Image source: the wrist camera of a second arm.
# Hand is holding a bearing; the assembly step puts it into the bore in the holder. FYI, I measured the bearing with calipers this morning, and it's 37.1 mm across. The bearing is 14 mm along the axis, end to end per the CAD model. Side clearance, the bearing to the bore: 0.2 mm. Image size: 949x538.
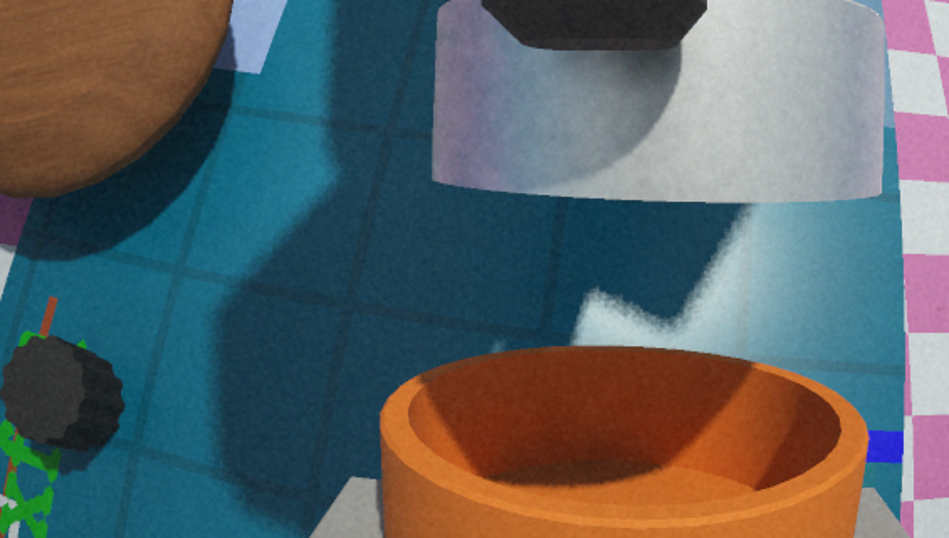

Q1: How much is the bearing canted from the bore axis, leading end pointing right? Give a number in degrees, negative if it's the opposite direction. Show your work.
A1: Leading end at (656, 183)
10 mm back along its center line: (659, 63)
If it were straight, that would be at (659, 63)
The difference has a component of 0.0 px right
At about 11.92 px/mm, that's 0.0 / 11.92 = 0.0 mm
Its tail end leans asin(0.0 / 10) = 0° that way
Answer: 0

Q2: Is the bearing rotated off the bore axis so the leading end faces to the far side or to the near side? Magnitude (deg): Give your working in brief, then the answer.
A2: Leading end at (656, 183)
10 mm back along its center line: (659, 63)
If it were straight, that would be at (659, 63)
The difference has a component of 0.0 px to the far side
At about 1.2 px/mm, that's 0.0 / 1.2 = 0.0 mm
Its tail end leans asin(0.0 / 10) = 0° that way
Answer: 0°

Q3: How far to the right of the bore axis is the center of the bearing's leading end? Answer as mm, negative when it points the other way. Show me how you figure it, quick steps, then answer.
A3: Leading end at (656, 183), bore at (625, 408)
Gap along the axis ≈ 19.8 mm
Pushed straight in, it lands at (645, 409)
Its miss has a component of 20.7 px right
Scale that way ≈ 11.46 px/mm
Offset = 20.7 / 11.46 = 1.8 mm
Answer: +1.8

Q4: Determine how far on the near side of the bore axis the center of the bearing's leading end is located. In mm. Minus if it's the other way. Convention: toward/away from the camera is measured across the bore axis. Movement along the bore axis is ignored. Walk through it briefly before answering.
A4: Leading end at (656, 183), bore at (625, 408)
Gap along the axis ≈ 19.8 mm
Pushed straight in, it lands at (645, 409)
Its miss has a component of 0.6 px to the near side
Scale that way ≈ 3.88 px/mm
Offset = 0.6 / 3.88 = 0.2 mm
Answer: +0.2
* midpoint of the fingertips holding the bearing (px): (663, 77)
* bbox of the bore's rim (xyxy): [409, 350, 840, 504]
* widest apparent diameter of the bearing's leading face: 448 px
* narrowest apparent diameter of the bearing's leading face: 28 px
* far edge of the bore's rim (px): (630, 350)
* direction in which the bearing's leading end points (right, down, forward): [-0.03, 1.00, 0.00]
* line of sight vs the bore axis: 70°
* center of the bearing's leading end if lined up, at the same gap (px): (634, 182)
